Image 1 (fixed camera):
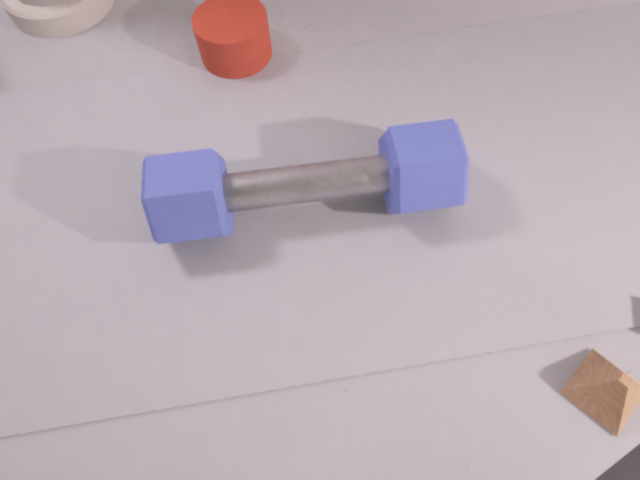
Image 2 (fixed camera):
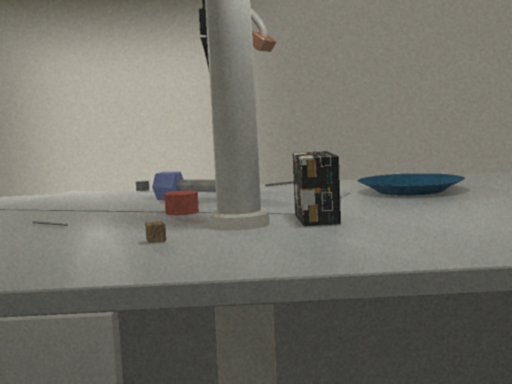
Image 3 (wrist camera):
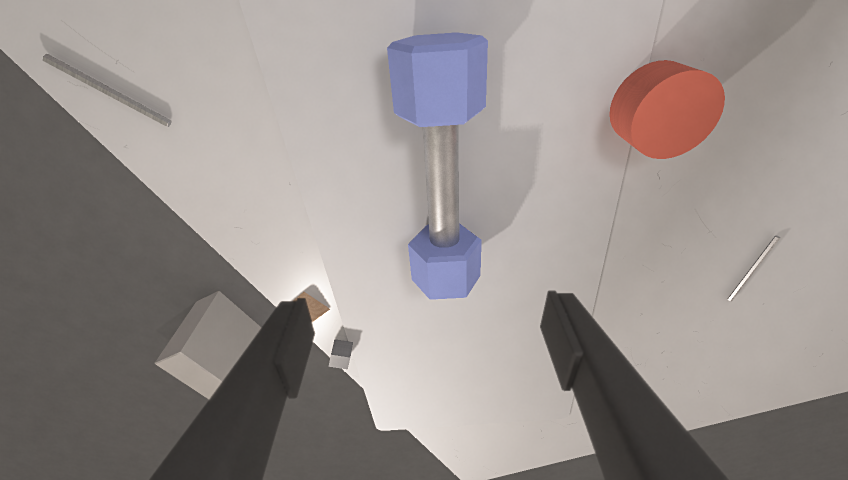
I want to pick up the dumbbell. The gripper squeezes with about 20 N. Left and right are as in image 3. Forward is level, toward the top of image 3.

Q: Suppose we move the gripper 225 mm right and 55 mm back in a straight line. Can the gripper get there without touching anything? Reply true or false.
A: true
